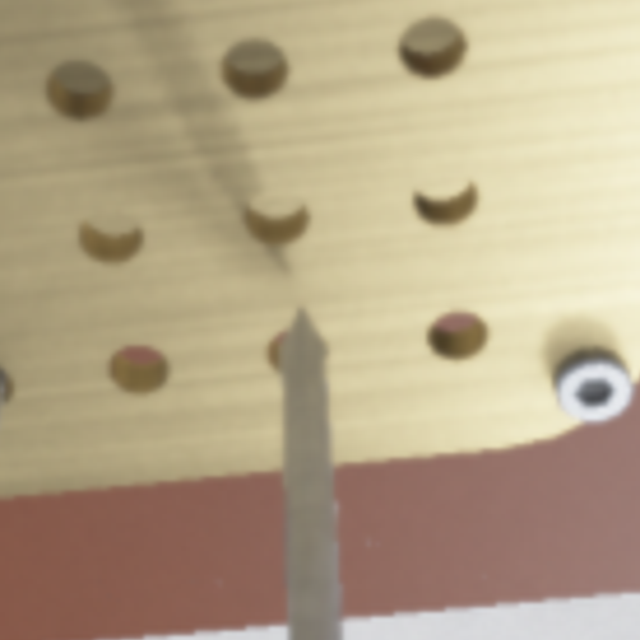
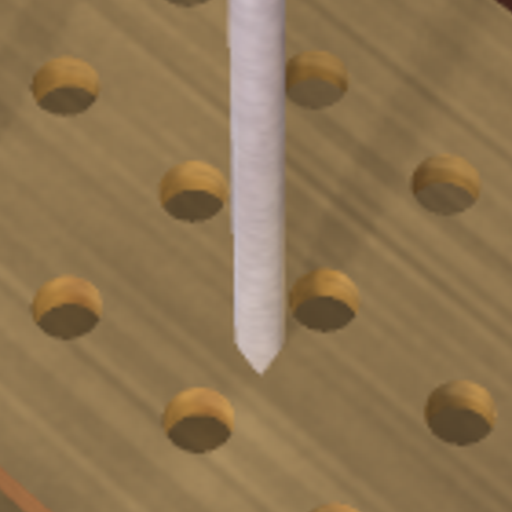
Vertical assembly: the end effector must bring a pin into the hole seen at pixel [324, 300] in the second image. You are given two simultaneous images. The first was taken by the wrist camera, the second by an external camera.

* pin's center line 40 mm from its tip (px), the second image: (257, 26)

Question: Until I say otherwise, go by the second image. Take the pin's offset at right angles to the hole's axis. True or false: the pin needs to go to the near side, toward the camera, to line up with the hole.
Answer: False

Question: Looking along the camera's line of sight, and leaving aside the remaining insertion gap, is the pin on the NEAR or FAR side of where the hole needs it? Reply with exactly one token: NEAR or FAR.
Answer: NEAR
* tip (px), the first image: (301, 308)
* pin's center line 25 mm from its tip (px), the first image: (312, 571)
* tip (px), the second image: (260, 370)
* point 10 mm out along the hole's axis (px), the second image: (325, 220)
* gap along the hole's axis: 1.2 mm
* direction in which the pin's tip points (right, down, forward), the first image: [0.00, -0.56, 0.83]
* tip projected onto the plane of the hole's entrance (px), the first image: (301, 298)
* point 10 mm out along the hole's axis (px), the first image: (278, 307)
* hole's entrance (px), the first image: (277, 218)
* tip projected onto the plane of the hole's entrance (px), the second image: (260, 379)
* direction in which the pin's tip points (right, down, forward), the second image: [0.01, 0.57, 0.82]

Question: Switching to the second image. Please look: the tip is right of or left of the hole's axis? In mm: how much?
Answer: left, 3.9 mm

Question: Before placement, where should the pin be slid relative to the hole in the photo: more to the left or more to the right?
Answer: It should be slid more to the right.

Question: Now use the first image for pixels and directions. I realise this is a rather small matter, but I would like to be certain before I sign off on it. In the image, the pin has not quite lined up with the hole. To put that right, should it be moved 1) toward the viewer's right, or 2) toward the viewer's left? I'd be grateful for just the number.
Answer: 2

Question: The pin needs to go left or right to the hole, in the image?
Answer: Left
